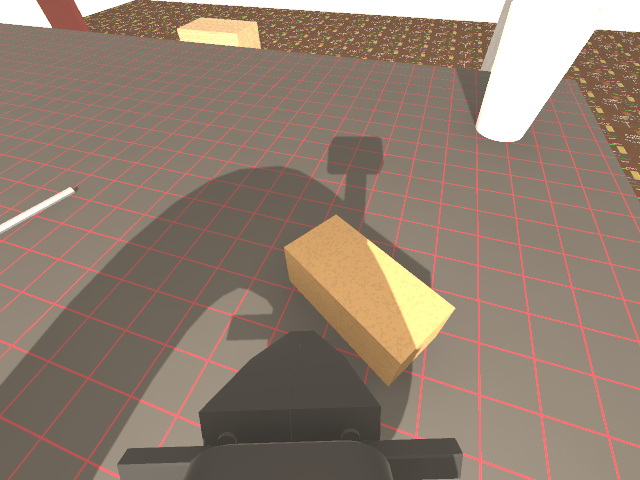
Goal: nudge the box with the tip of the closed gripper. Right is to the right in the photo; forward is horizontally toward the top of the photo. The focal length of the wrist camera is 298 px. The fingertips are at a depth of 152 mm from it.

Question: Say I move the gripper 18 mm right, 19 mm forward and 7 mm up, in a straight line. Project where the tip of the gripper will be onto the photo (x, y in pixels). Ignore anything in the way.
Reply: (337, 297)

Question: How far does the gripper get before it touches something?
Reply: About 16 mm
